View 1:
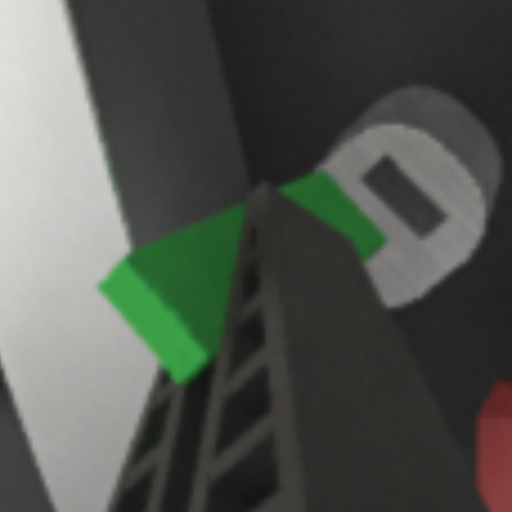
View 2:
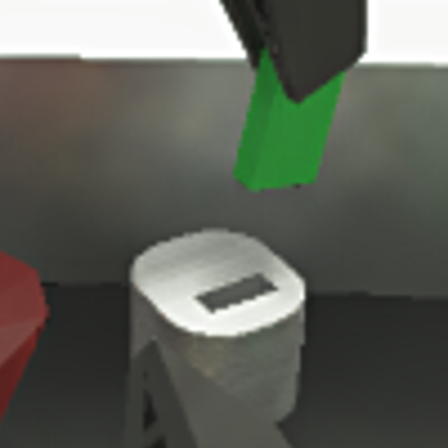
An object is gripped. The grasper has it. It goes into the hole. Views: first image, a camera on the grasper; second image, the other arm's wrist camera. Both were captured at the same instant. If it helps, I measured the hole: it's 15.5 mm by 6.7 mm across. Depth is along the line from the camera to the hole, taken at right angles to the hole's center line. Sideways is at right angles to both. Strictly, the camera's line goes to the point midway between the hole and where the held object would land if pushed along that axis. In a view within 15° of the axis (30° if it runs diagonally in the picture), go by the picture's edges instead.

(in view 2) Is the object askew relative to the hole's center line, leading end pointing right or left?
Left
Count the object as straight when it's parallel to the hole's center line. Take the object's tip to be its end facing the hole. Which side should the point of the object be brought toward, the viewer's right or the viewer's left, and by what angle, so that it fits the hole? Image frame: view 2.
The viewer's right, 10°
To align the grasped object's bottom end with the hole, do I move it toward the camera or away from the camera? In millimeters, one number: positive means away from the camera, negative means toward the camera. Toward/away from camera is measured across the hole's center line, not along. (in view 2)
-4.0
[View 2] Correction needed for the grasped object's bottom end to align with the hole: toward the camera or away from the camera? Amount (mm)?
Toward, 4.0 mm
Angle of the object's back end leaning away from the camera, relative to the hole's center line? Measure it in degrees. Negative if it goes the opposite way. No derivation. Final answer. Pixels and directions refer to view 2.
6
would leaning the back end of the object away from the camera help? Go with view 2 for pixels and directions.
no
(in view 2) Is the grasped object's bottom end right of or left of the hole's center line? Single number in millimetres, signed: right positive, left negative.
5.6
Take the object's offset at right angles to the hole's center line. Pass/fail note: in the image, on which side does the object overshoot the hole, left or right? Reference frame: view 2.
Right
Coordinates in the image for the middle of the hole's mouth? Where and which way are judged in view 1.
(404, 197)
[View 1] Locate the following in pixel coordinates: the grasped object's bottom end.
(345, 216)
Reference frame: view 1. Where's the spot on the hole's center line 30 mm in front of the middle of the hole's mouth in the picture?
(366, 269)
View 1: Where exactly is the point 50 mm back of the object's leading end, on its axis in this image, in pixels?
(182, 305)
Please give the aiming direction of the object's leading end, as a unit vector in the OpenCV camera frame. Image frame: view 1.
[0.42, -0.25, 0.87]
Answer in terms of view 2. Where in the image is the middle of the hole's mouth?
(235, 293)
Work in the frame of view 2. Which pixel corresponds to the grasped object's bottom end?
(273, 180)
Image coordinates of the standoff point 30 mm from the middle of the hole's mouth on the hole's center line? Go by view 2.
(243, 151)
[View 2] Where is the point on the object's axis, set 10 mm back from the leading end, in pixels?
(286, 128)
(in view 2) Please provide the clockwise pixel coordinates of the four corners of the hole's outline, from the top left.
(191, 296), (260, 272), (279, 290), (210, 314)
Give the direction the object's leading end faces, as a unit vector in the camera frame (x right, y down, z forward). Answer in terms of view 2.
[-0.15, 0.75, 0.64]
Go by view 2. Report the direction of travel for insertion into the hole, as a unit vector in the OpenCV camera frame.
[0.04, 0.70, 0.71]
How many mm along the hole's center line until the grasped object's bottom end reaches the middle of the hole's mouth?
22.0 mm
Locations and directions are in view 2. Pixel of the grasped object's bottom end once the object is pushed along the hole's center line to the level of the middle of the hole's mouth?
(266, 282)
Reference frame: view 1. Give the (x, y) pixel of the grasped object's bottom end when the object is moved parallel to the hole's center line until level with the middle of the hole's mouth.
(375, 169)
